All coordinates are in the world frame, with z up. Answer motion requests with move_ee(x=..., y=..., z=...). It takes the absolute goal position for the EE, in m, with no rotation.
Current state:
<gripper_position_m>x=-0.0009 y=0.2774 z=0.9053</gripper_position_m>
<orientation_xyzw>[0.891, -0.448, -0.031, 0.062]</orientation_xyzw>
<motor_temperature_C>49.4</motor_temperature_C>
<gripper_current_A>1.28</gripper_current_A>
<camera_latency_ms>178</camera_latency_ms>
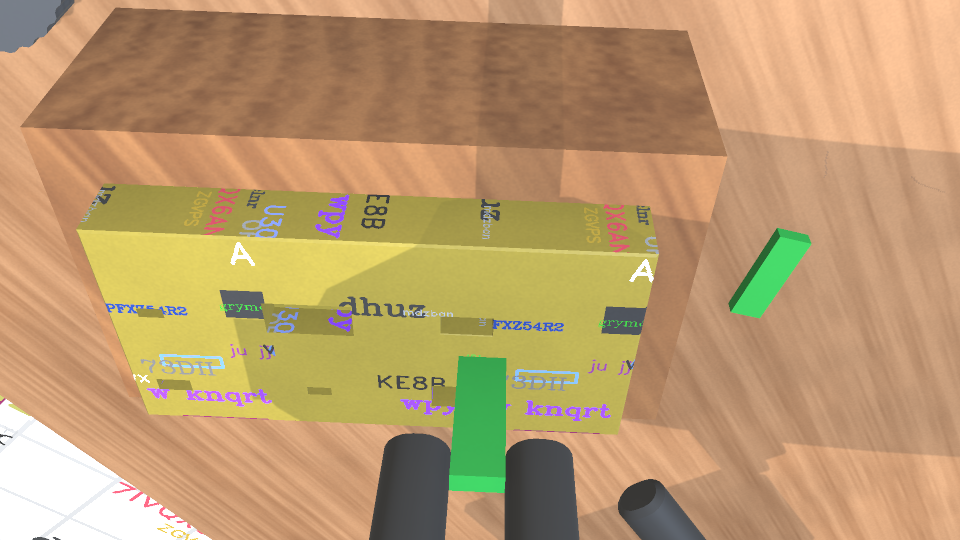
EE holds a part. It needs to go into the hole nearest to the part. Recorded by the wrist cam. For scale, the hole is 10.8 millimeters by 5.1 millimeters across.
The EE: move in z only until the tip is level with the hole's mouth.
move_ee(x=-0.0009, y=0.2774, z=0.8989)
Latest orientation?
[0.891, -0.448, -0.031, 0.062]
